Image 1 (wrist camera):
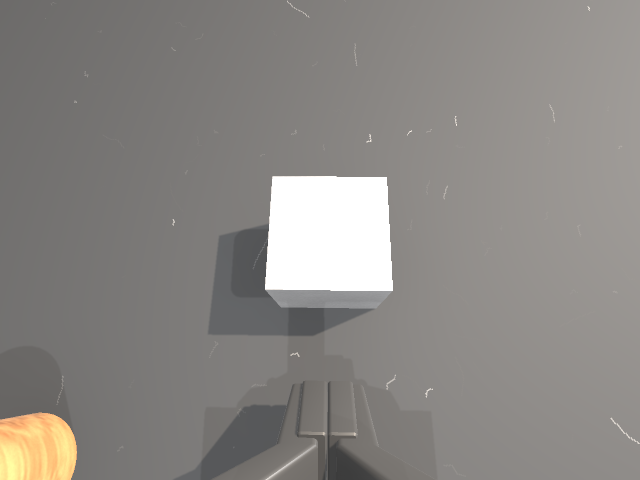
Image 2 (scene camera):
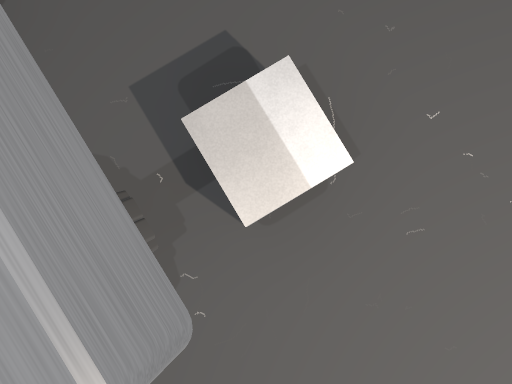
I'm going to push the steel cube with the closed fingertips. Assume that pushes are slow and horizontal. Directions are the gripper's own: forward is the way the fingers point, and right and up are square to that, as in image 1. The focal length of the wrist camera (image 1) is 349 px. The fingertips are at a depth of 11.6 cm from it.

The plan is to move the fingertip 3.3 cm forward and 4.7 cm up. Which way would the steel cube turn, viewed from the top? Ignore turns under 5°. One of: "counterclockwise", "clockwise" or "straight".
straight

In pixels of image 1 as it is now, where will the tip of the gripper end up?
(327, 246)

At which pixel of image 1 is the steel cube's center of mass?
(328, 248)

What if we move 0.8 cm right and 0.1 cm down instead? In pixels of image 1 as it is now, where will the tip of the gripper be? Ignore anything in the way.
(351, 415)
